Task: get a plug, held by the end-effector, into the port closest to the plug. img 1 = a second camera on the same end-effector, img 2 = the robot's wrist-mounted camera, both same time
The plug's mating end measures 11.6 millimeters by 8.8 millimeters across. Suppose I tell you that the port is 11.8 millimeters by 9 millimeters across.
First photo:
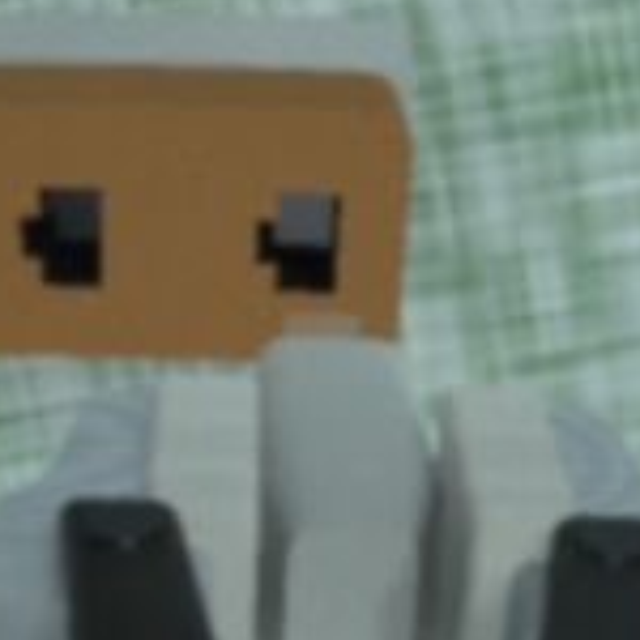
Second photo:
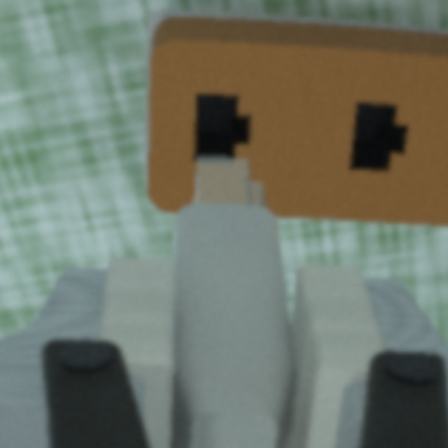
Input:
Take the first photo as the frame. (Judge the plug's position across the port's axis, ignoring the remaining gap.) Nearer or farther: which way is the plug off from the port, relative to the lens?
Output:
Farther

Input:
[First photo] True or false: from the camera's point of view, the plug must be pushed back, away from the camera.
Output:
False

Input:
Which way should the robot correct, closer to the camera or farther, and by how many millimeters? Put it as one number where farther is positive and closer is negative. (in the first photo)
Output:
-1.1 mm

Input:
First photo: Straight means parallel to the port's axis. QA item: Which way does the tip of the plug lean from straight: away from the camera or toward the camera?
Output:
The tip leans 8° away from the camera.
